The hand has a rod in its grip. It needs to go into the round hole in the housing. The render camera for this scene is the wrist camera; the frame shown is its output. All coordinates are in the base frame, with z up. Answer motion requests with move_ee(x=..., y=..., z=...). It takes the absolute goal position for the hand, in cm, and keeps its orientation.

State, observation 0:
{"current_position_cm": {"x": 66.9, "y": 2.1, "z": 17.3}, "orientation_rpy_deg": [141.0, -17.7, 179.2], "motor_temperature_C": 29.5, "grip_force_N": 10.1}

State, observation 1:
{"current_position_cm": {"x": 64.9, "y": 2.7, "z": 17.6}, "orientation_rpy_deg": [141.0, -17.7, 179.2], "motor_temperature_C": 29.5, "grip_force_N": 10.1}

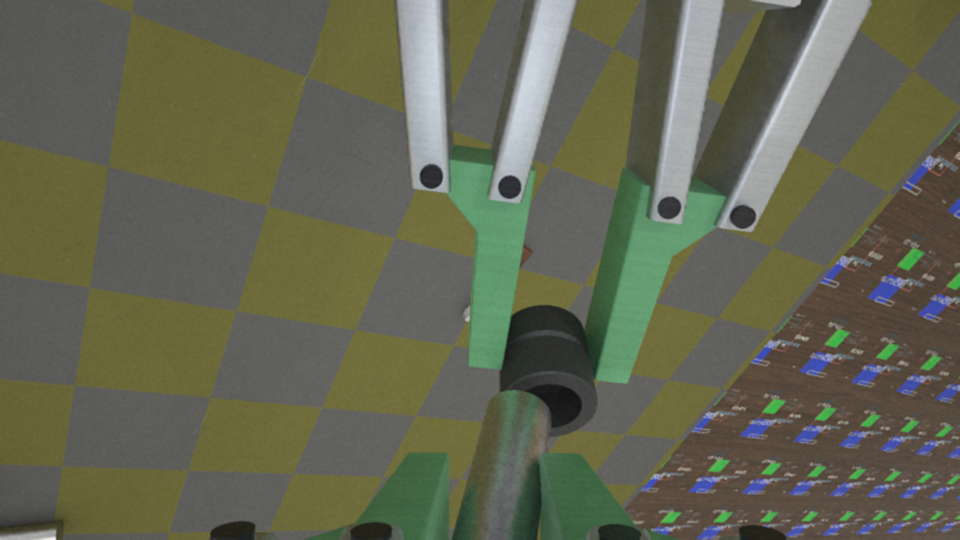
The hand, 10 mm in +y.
move_ee(x=64.9, y=3.7, z=17.6)
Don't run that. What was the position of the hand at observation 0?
{"x": 66.9, "y": 2.1, "z": 17.3}
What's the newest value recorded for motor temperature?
29.5 C
